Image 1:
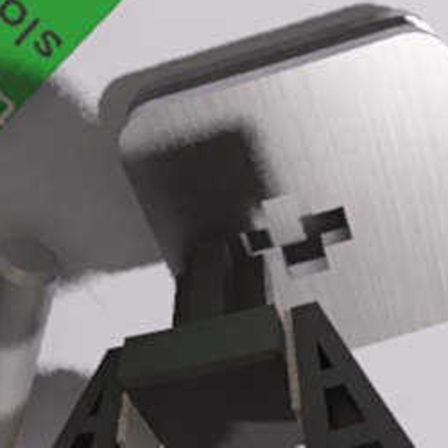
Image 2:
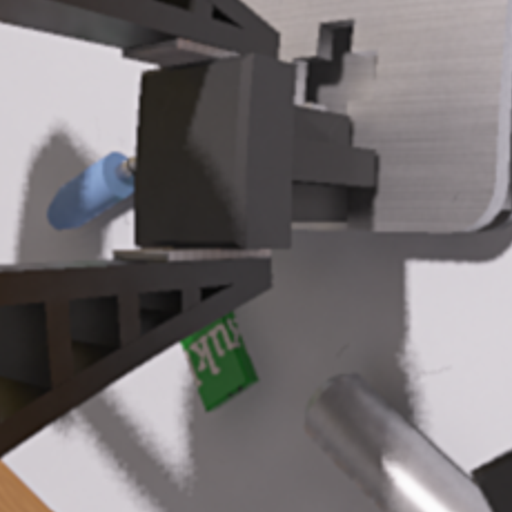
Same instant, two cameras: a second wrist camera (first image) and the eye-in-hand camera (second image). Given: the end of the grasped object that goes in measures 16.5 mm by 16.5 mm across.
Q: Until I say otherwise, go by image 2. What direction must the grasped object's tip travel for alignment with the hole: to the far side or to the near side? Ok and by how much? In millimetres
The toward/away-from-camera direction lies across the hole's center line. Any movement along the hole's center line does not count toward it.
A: 6 mm to the far side
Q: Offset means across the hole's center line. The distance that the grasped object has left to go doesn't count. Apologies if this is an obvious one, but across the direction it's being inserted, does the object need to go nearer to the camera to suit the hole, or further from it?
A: further
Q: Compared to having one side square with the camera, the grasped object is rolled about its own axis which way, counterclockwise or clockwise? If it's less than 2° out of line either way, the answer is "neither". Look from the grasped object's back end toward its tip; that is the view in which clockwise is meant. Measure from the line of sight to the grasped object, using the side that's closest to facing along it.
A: counterclockwise
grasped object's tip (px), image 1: (224, 275)
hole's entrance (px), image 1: (297, 237)
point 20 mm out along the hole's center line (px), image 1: (309, 312)
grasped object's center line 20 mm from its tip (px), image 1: (223, 353)
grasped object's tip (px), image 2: (334, 169)
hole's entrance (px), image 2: (331, 77)
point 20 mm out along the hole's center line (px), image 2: (250, 56)
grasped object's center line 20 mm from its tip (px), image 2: (251, 161)
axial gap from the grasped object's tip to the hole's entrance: 1 mm
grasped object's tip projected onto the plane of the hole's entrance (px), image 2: (340, 170)
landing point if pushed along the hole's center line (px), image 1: (224, 270)
